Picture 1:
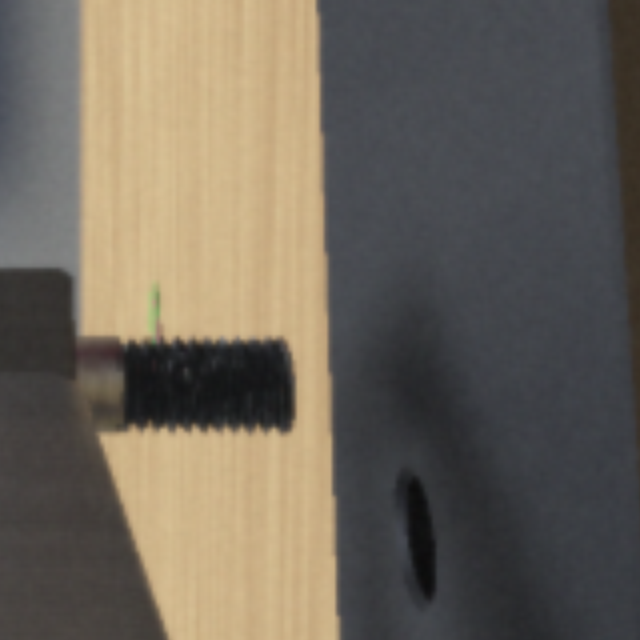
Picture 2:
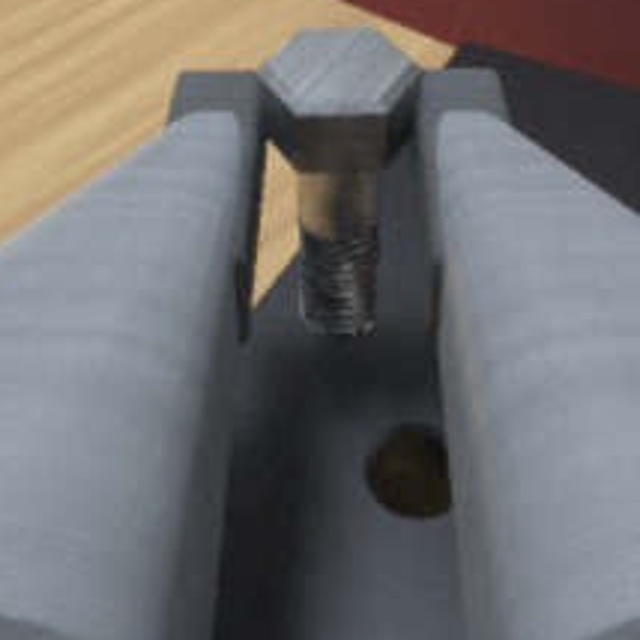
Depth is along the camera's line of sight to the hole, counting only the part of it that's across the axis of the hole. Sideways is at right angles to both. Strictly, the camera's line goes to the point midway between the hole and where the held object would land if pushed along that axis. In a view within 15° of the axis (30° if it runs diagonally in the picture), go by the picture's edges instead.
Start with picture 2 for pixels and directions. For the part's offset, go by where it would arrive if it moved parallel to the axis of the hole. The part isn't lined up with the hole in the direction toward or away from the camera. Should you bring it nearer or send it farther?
Nearer
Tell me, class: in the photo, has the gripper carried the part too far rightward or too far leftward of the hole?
It has carried it too far leftward.
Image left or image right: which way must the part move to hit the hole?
Image right
